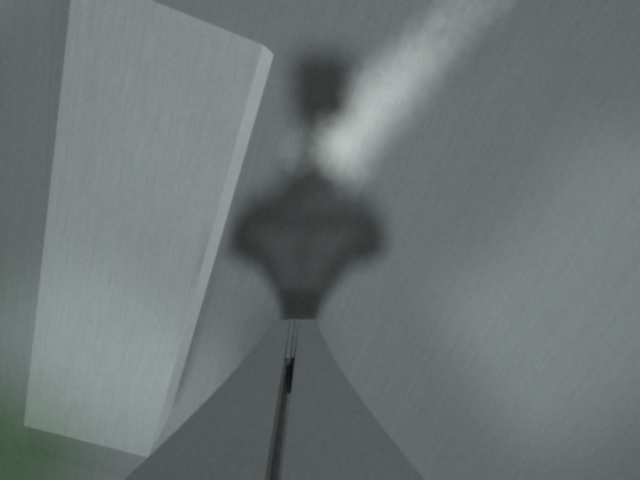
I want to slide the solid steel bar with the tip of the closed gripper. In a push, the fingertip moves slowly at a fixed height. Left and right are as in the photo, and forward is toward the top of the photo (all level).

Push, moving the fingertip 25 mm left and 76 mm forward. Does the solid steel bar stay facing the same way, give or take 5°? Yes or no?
No

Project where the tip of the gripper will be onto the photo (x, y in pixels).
(197, 98)

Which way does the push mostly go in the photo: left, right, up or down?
up

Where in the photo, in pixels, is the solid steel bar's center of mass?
(137, 257)
